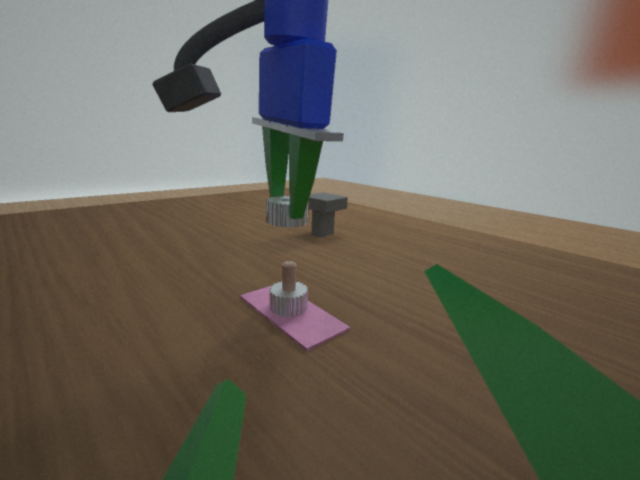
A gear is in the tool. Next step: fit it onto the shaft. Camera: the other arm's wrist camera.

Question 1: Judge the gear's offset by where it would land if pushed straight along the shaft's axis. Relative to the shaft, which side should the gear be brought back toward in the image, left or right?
Right

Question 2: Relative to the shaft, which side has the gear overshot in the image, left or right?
Left

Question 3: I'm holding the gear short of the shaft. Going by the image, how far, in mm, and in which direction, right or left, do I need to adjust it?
2.4 mm, right
